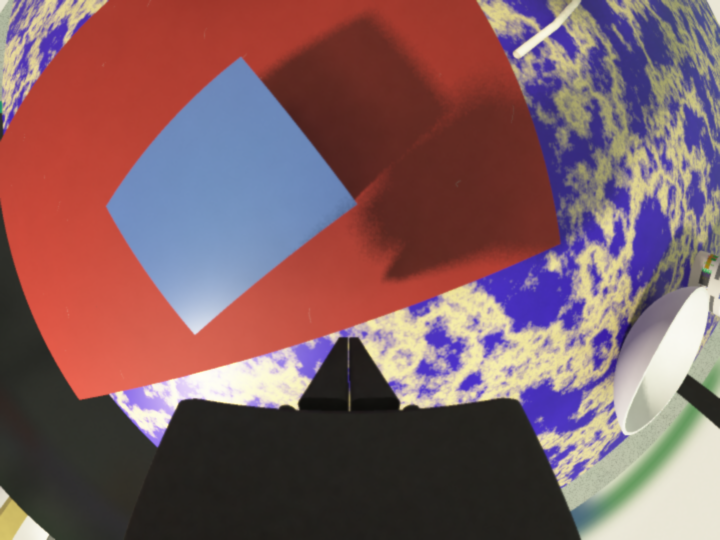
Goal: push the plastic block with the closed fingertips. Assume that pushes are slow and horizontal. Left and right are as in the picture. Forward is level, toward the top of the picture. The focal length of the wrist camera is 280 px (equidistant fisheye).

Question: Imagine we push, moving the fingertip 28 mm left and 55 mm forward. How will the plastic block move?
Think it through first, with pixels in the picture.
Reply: The push goes from (348, 340) to (274, 211).
In the picture, it goes mostly up.
The center of mass is at (235, 198).
The push's line passes right of the center of mass.
Pushing up, right of the center of mass, turns it counterclockwise.
Answer: It slides, and turns counterclockwise by about 10° (seen from above).

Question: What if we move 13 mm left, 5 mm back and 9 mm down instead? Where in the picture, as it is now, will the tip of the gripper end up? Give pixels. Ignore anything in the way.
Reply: (321, 339)

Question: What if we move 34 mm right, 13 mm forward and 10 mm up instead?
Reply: (436, 320)
